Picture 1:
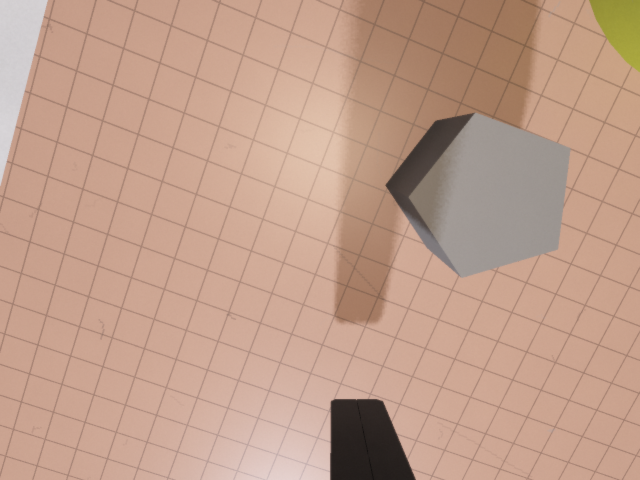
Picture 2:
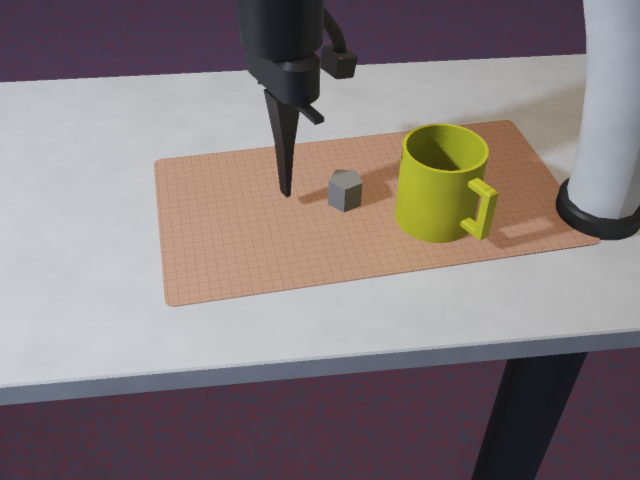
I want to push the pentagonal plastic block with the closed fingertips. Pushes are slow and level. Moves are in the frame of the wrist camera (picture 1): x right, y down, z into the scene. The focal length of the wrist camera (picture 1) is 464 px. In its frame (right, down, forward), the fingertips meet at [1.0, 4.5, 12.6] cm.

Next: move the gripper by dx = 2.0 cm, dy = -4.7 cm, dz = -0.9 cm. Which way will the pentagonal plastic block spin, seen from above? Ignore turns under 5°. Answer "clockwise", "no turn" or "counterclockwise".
no turn
